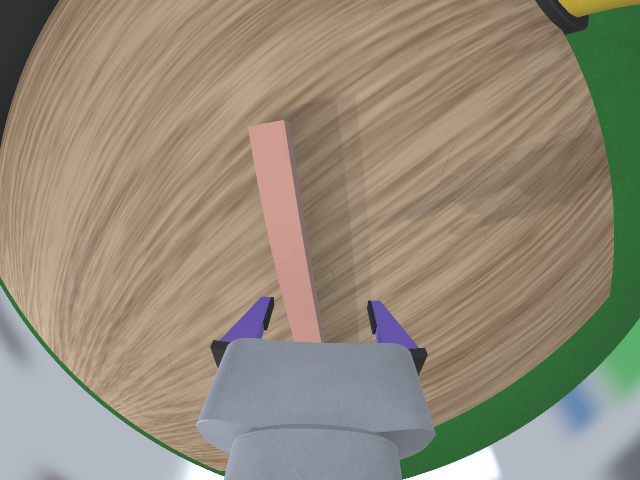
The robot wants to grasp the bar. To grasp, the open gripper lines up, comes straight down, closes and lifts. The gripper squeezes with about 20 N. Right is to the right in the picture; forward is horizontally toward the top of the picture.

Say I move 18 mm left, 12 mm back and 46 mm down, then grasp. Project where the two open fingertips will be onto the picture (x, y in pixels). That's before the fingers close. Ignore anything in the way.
(264, 278) and (337, 282)

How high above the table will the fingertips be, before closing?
7 mm

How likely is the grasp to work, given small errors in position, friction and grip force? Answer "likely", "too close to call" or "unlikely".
likely

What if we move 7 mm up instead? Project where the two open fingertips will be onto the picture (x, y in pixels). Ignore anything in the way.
(272, 307) and (368, 310)

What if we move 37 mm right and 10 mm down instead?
(331, 293) and (416, 294)

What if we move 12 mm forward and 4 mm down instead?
(273, 282) and (368, 285)

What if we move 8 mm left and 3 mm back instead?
(263, 303) and (355, 307)

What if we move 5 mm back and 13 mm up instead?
(271, 319) and (369, 322)

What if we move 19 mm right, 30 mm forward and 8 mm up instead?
(299, 267) and (405, 270)

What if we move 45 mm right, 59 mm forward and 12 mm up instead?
(348, 220) and (456, 225)
